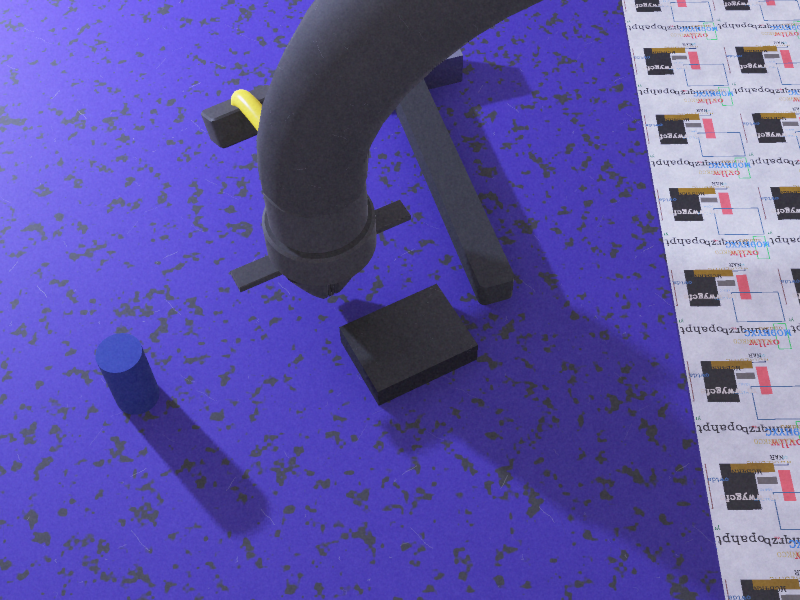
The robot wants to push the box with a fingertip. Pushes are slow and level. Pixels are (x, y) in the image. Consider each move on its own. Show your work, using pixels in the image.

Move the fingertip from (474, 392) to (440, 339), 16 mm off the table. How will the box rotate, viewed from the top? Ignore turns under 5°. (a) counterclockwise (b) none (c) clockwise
Center of mass: (408, 343)
Looking along the push, its line passes 20 mm right of the center of mass.
Pushing on the right turns it counterclockwise.
Answer: a

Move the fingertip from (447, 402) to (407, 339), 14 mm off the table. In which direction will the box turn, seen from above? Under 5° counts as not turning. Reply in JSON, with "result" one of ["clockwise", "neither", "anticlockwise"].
Center of mass: (408, 343)
The line of the push goes through the center of mass.
That leaves almost no lever to turn it.
Answer: {"result": "neither"}

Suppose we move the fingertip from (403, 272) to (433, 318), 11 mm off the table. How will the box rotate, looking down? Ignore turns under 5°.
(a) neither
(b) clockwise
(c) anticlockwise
Center of mass: (408, 343)
Looking along the push, its line passes 26 mm left of the center of mass.
Pushing on the left turns it clockwise.
Answer: b
